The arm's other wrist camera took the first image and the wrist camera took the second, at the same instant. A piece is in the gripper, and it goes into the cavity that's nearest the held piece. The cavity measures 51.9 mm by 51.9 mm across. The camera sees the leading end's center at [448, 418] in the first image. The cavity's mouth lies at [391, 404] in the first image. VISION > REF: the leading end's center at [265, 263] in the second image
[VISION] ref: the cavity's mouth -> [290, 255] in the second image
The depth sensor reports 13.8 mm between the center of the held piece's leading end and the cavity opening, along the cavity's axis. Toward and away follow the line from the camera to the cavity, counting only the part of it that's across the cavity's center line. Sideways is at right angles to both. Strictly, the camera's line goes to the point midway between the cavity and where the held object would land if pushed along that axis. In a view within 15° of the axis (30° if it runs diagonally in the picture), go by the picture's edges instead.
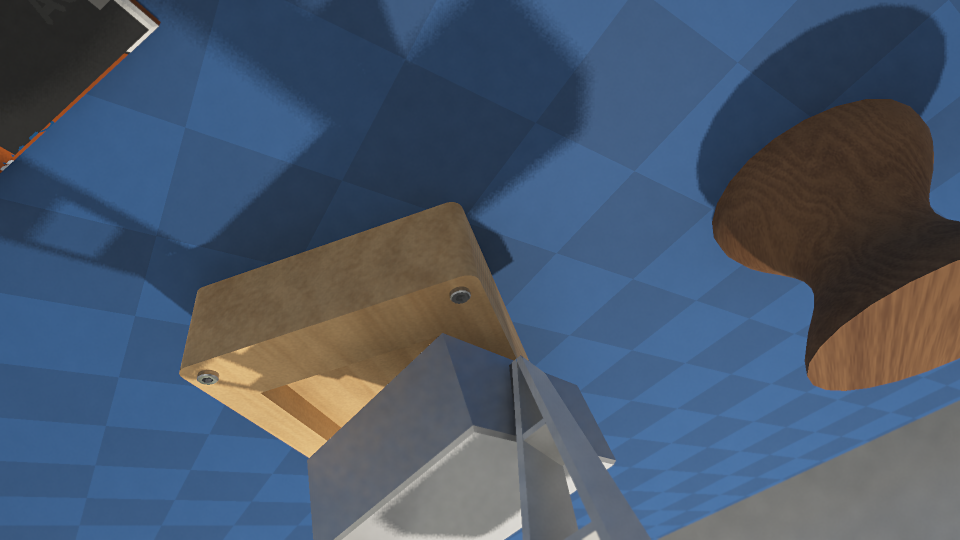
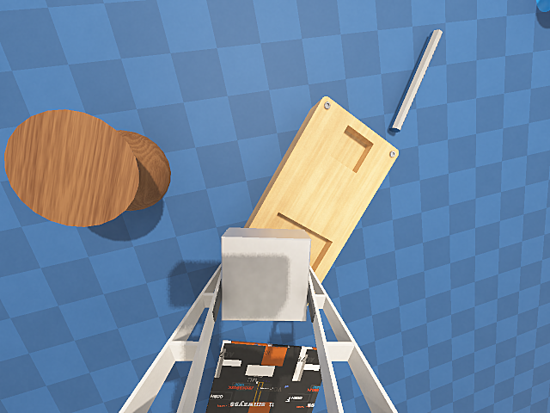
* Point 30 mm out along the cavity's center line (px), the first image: [399, 510]
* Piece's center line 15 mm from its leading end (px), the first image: [464, 471]
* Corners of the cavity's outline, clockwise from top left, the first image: [260, 393], [446, 333], [497, 413], [350, 457]
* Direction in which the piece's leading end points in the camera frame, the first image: [-0.29, -0.67, 0.69]
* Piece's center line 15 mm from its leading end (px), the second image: [265, 273]
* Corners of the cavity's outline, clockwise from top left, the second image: [278, 212], [332, 241], [300, 295], [244, 270]
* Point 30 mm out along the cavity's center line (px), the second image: [301, 275]
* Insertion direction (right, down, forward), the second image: [-0.17, -0.16, 0.97]
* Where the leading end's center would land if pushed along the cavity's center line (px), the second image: [263, 255]
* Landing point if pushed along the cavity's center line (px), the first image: [441, 371]

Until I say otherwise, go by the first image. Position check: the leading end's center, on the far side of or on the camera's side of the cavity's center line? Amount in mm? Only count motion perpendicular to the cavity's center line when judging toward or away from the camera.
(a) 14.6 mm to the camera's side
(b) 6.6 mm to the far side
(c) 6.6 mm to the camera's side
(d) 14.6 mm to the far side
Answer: a

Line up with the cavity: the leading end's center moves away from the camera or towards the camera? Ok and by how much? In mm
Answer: 14.6 mm away

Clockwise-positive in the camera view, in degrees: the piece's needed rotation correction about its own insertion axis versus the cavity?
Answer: 28°

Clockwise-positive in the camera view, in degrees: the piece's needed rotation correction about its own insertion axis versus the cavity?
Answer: 28°

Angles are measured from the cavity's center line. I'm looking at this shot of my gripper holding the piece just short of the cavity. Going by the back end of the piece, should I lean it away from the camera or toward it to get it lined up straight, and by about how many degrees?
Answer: Away from the camera, 4°

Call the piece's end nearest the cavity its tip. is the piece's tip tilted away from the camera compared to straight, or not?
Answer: yes

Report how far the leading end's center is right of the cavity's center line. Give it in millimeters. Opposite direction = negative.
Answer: +15.1

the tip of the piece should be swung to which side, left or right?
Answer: right

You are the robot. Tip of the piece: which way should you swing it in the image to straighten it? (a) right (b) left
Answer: a

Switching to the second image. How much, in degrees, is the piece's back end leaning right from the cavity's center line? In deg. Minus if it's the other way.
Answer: -6

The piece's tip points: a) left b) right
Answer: b

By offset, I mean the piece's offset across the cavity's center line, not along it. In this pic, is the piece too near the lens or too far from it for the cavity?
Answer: Too near

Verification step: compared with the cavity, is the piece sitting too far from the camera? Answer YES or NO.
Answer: NO
